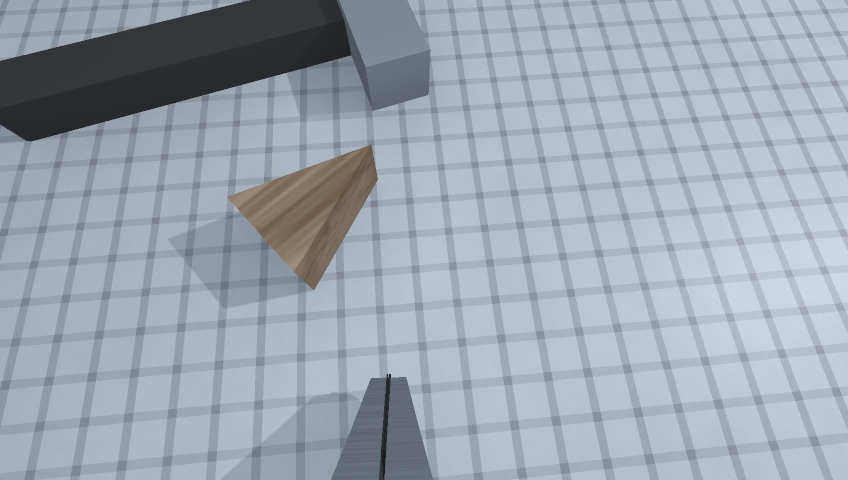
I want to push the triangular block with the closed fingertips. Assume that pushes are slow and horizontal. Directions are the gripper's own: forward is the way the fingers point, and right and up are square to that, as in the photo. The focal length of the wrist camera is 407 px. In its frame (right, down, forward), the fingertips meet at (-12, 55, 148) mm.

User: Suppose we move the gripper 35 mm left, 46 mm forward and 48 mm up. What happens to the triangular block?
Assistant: It slides, and turns clockwise by about 35° (seen from above).

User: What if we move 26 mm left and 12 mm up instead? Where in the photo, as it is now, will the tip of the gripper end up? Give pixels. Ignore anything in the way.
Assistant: (314, 369)

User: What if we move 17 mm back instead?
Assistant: (387, 431)

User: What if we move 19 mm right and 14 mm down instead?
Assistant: (441, 419)
